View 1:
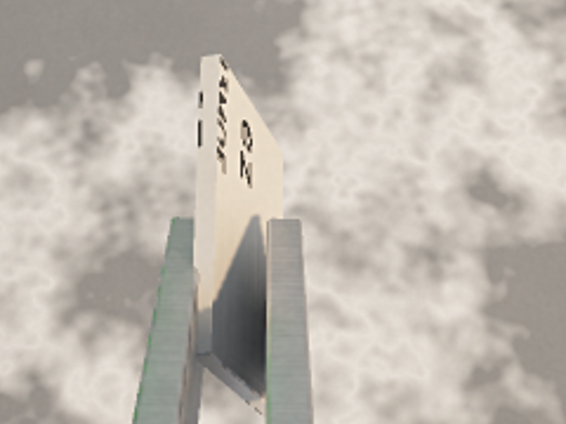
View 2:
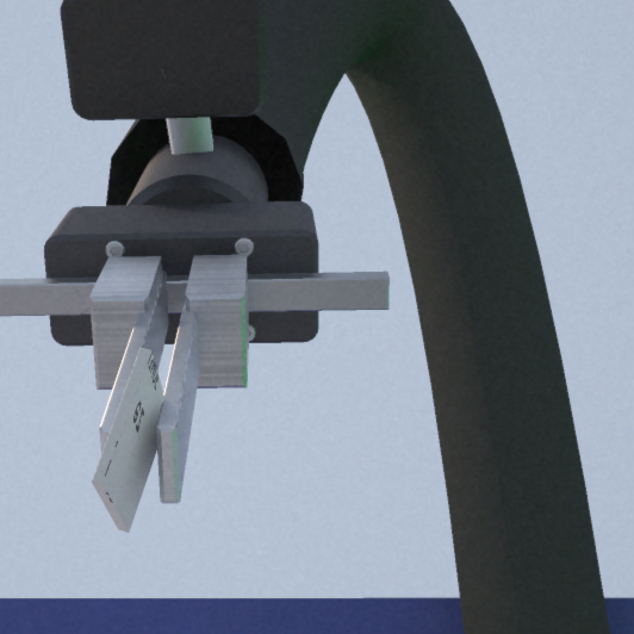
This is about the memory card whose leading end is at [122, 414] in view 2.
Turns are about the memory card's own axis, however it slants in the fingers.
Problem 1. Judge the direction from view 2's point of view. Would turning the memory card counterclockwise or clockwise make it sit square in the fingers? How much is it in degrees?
17° counterclockwise

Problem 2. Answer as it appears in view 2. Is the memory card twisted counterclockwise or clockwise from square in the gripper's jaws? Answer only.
Clockwise

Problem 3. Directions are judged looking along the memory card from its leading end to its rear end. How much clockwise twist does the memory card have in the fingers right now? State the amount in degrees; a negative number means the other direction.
17
